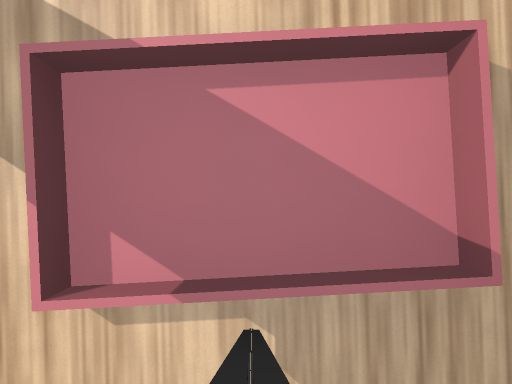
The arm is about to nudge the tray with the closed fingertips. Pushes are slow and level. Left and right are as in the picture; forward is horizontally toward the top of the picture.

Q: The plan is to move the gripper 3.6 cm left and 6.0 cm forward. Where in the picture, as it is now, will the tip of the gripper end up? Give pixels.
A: (171, 209)

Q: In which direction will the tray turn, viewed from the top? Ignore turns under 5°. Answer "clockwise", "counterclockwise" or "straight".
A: clockwise

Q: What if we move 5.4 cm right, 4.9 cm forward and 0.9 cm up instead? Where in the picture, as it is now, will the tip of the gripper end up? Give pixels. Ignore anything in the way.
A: (379, 235)

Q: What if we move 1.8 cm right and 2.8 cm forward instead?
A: (292, 280)
